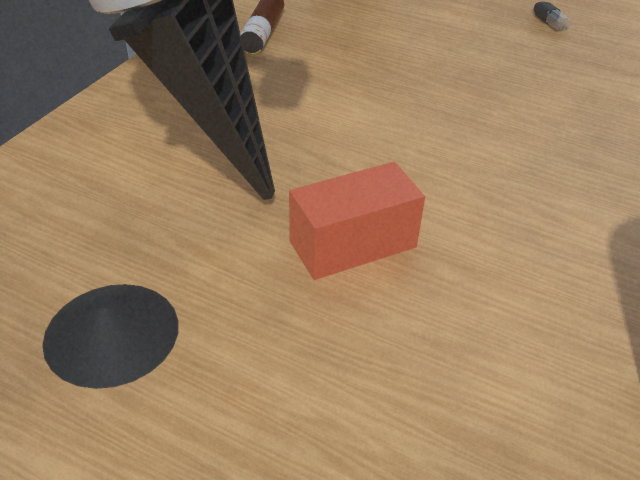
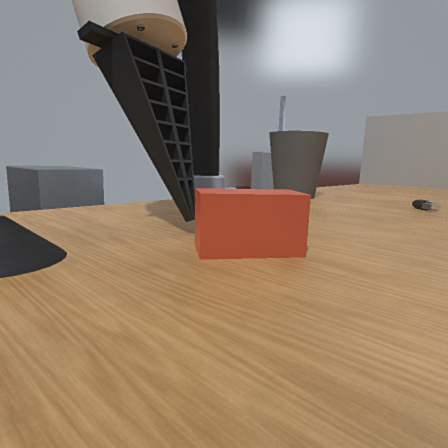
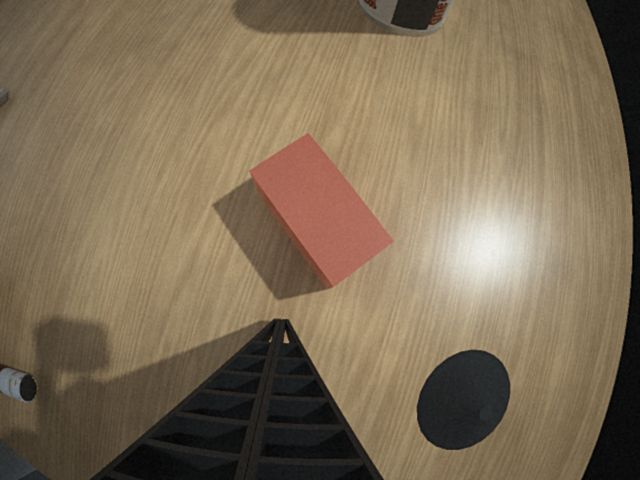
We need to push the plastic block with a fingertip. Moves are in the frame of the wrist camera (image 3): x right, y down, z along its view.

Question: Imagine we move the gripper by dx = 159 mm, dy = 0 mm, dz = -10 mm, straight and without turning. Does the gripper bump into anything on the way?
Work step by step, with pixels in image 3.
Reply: Path of the gripper's tip: (281, 323) to (582, 310)
Height above the table: 10 mm to 28 mm
Nothing is in the way.
Answer: No
